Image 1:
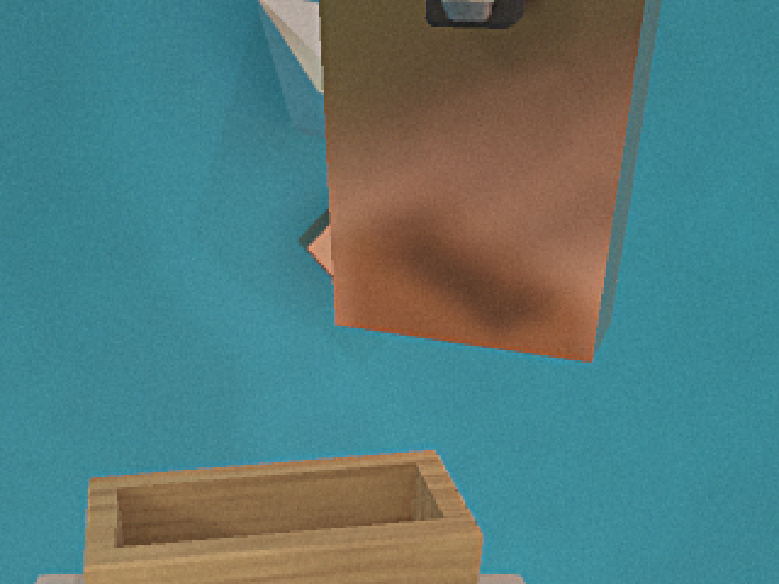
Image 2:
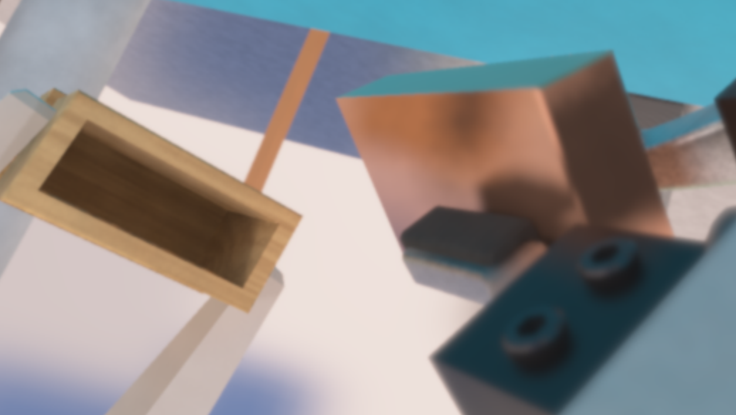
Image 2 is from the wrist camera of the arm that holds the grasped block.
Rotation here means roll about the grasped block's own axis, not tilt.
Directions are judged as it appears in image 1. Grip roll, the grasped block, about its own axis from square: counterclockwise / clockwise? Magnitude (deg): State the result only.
Clockwise, 7°
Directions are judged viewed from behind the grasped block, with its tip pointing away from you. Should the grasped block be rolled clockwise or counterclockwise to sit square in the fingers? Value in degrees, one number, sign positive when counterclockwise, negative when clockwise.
7
